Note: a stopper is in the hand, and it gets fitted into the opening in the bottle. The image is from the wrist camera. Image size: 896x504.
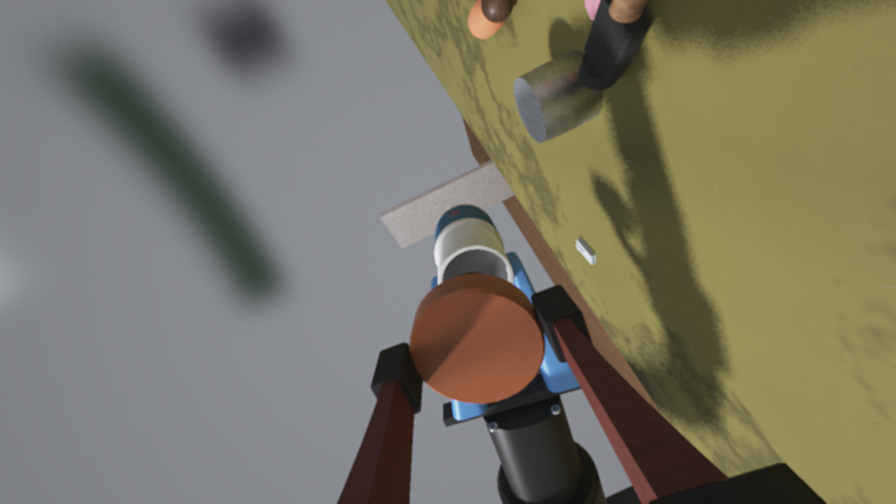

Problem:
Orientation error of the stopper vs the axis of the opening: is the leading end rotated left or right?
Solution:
right
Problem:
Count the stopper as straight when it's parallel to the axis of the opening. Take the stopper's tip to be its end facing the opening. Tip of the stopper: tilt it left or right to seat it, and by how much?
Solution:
Left by 3°
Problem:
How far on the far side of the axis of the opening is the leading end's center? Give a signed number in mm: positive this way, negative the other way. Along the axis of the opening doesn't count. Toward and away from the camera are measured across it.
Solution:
-1.1
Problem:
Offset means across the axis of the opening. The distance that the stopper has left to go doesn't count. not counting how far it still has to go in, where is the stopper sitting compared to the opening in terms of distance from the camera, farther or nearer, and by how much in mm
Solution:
nearer, 1.1 mm
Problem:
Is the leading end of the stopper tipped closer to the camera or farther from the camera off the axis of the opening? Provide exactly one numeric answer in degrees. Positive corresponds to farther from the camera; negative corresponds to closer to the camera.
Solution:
-1
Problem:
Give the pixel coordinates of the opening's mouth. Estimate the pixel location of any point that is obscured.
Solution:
(476, 281)
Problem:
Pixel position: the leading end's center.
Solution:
(472, 298)
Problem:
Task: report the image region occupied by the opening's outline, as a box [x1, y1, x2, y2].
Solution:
[441, 249, 509, 311]
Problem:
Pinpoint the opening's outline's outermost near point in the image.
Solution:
(469, 249)
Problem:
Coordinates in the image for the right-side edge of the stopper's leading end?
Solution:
(502, 293)
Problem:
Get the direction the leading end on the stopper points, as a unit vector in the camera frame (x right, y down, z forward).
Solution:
[0.04, -0.33, 0.94]
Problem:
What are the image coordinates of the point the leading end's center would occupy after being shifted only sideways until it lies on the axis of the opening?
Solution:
(480, 299)
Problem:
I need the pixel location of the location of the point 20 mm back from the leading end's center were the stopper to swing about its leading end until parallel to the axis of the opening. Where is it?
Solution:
(477, 324)
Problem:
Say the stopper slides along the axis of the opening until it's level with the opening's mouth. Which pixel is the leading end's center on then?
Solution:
(469, 280)
